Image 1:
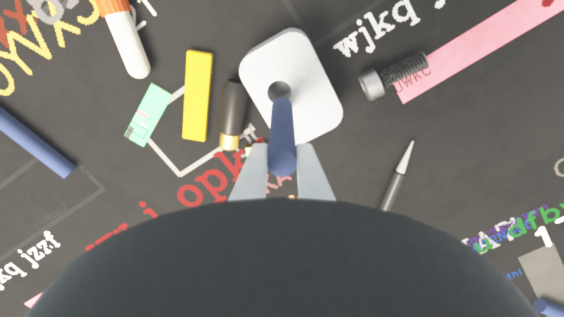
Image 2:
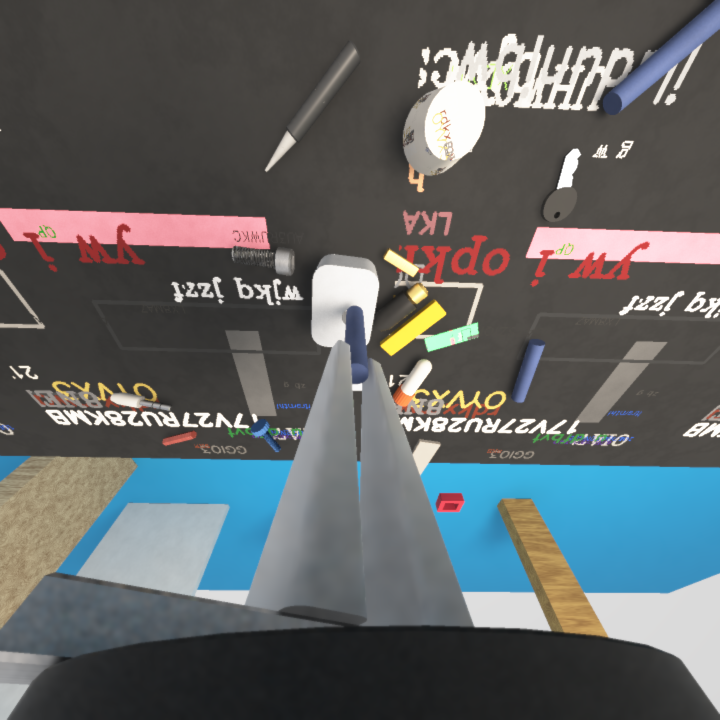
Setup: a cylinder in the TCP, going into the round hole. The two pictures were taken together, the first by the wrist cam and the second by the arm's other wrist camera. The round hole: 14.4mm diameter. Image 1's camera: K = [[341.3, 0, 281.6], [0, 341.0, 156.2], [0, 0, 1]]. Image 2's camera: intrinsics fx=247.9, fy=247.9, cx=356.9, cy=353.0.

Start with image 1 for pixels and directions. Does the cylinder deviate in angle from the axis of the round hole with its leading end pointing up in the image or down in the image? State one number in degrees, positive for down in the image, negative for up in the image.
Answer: -2

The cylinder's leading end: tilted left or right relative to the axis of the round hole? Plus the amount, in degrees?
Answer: 1° left

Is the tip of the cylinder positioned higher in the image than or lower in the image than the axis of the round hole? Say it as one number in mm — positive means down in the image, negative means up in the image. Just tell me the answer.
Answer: 7

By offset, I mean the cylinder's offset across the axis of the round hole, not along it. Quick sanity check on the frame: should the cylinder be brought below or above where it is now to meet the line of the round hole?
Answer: Above
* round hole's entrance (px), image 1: [279, 92]
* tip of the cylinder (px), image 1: [282, 107]
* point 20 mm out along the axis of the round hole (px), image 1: [278, 102]
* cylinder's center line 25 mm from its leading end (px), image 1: [282, 122]
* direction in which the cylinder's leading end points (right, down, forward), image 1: [0.00, -0.45, 0.89]
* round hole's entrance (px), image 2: [351, 317]
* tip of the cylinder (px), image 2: [354, 313]
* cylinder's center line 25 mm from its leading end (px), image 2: [355, 329]
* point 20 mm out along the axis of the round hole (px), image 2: [351, 331]
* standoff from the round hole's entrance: 7 mm
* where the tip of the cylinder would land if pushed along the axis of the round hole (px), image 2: [354, 309]
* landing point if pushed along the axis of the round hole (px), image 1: [282, 104]
